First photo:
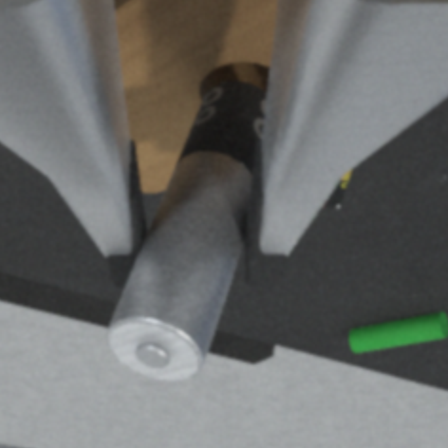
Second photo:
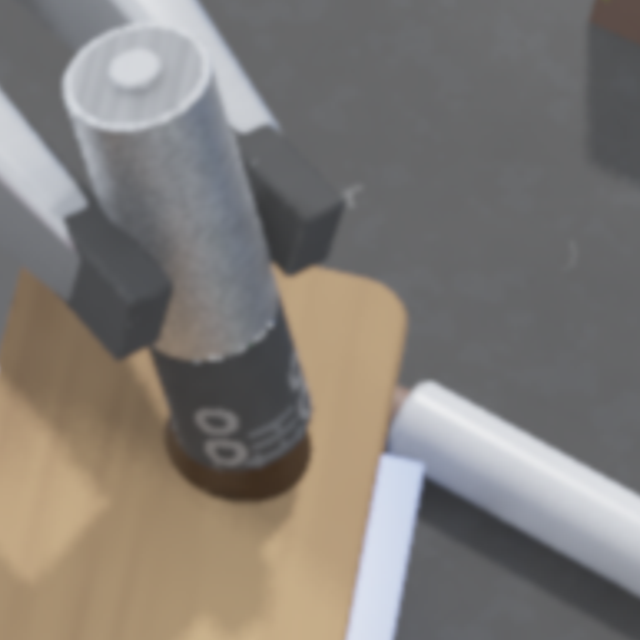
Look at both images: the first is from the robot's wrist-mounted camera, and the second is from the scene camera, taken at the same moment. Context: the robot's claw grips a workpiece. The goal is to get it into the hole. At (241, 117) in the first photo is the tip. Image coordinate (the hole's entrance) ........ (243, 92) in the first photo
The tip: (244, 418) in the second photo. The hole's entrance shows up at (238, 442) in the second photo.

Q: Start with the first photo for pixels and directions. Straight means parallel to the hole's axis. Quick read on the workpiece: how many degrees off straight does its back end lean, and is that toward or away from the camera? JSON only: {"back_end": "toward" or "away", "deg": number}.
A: {"back_end": "toward", "deg": 16.3}
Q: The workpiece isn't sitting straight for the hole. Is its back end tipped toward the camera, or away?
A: Toward
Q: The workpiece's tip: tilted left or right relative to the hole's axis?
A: Right
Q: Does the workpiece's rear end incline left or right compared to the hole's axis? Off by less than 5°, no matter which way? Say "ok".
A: Left
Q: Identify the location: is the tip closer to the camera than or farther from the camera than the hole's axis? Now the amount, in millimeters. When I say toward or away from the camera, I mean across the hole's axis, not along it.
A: Farther, 0.3 mm
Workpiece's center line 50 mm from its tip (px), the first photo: (177, 290)
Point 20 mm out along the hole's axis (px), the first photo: (239, 174)
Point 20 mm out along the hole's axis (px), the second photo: (259, 352)
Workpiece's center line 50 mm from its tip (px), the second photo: (162, 158)
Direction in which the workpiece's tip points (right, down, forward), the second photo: [0.28, 0.71, 0.65]
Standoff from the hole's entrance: 5.9 mm
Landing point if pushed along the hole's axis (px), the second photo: (238, 445)
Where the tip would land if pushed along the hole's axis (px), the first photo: (242, 93)
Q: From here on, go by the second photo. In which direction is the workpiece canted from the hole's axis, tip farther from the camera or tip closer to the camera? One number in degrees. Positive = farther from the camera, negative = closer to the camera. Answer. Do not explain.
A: -1.1
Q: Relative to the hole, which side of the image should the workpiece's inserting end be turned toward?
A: Left
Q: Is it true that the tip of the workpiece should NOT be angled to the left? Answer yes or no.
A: no
